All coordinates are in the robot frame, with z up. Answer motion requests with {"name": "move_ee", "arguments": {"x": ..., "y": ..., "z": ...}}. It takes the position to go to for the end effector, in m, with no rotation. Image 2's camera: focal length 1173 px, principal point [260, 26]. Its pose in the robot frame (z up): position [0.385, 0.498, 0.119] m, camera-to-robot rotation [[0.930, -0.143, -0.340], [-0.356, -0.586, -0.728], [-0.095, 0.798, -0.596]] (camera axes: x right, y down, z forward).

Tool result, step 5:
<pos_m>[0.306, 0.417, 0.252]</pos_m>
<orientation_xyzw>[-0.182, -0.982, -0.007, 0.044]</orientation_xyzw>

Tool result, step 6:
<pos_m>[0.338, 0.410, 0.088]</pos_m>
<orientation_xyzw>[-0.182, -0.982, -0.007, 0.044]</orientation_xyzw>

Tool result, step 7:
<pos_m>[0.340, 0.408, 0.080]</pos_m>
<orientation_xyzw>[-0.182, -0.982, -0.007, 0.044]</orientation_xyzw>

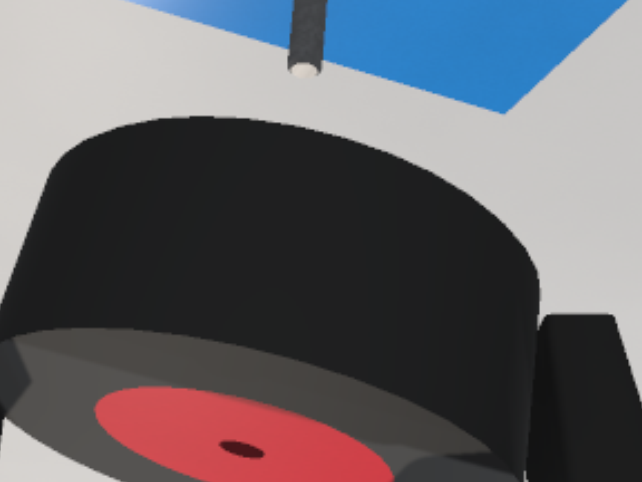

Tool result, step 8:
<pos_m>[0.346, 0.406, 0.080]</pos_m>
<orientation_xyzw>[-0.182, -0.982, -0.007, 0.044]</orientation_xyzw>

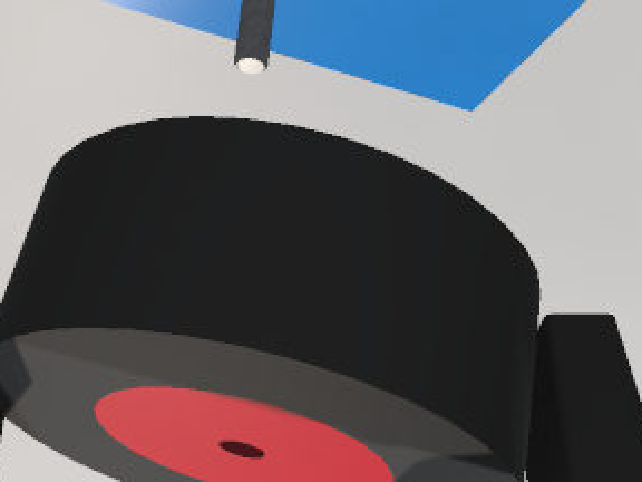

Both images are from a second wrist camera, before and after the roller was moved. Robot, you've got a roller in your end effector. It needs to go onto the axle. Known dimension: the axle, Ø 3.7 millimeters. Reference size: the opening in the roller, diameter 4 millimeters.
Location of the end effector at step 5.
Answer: [0.306, 0.417, 0.252]
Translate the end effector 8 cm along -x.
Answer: {"name": "move_ee", "arguments": {"x": 0.266, "y": 0.406, "z": 0.080}}
